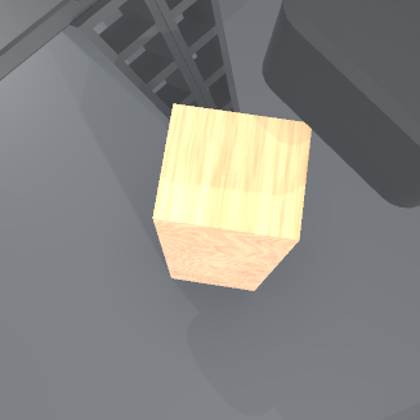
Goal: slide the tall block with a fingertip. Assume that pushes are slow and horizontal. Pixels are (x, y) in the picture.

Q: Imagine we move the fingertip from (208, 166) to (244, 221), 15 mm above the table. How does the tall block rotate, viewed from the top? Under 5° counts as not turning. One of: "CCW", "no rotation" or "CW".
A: CW
